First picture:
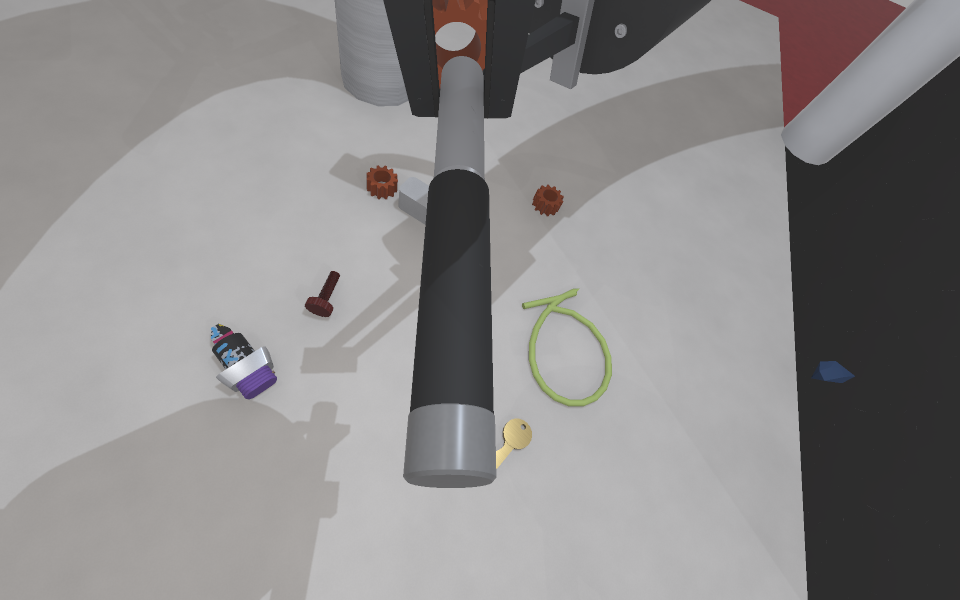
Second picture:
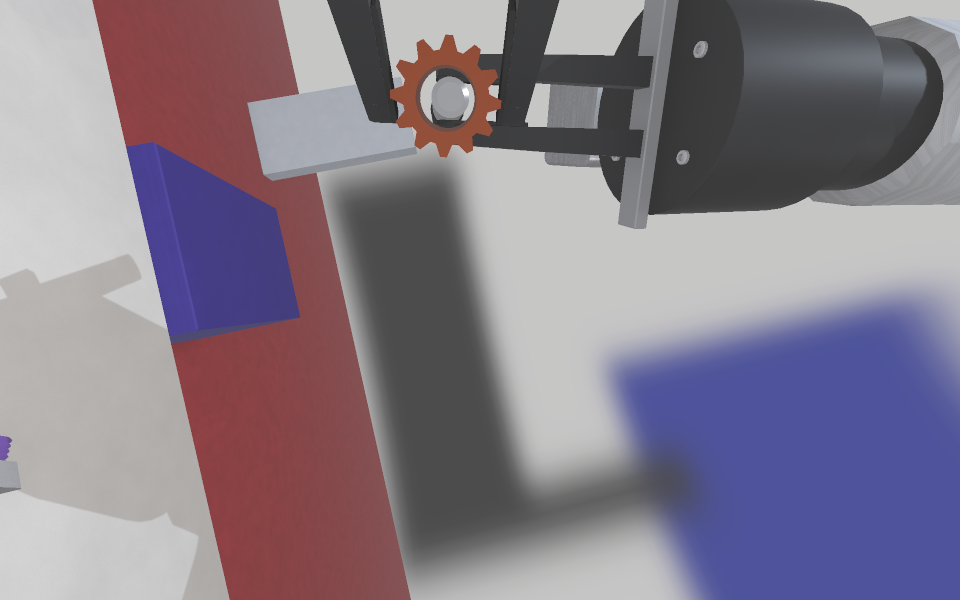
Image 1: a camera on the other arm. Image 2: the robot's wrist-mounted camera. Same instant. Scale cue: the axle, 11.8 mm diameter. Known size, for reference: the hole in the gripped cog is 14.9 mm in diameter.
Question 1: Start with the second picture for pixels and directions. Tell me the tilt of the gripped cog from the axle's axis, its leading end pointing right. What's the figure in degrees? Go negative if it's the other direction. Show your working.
Leading end at [447, 98]
10 mm back along its center line: [446, 99]
If it were straight, that would be at [448, 94]
The difference has a component of 1.7 px left
At about 3.94 px/mm, that's 1.7 / 3.94 = 0.4 mm
Its back end leans asin(0.4 / 10) = 2° that way, so its leading end points right
Final answer: 2

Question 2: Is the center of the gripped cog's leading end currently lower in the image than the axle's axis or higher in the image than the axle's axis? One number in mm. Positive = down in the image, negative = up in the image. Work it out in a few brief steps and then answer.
Leading end at [447, 98], axle at [450, 97]
Gap along the axis ≈ 15.3 mm
Pushed straight on, it lands at [446, 104]
Its miss has a component of 7.2 px down in the image
Scale that way ≈ 3.56 px/mm
Offset = 7.2 / 3.56 = 2.0 mm
Final answer: 2.0

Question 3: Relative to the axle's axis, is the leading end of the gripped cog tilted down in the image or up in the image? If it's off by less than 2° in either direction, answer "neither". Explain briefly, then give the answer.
Leading end at [447, 98]
10 mm back along its center line: [446, 99]
If it were straight, that would be at [448, 94]
The difference has a component of 4.6 px down in the image
At about 4.34 px/mm, that's 4.6 / 4.34 = 1.1 mm
Its back end leans asin(1.1 / 10) = 6° that way, so its leading end points up in the image
Final answer: up

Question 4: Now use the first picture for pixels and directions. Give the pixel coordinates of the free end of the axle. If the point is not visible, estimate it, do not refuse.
[462, 73]

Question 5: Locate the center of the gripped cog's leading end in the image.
[456, 48]

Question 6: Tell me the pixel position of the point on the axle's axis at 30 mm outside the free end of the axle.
[464, 19]

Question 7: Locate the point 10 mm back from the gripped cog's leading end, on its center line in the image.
[454, 33]

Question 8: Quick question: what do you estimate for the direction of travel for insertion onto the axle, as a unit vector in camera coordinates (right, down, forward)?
[0.00, 0.85, -0.52]

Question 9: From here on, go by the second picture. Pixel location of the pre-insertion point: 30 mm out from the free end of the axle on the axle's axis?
[453, 83]

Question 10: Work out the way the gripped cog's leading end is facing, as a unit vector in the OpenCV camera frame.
[-0.05, -0.43, 0.90]

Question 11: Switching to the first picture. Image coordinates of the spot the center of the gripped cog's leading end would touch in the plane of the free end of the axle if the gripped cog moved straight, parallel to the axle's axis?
[455, 77]
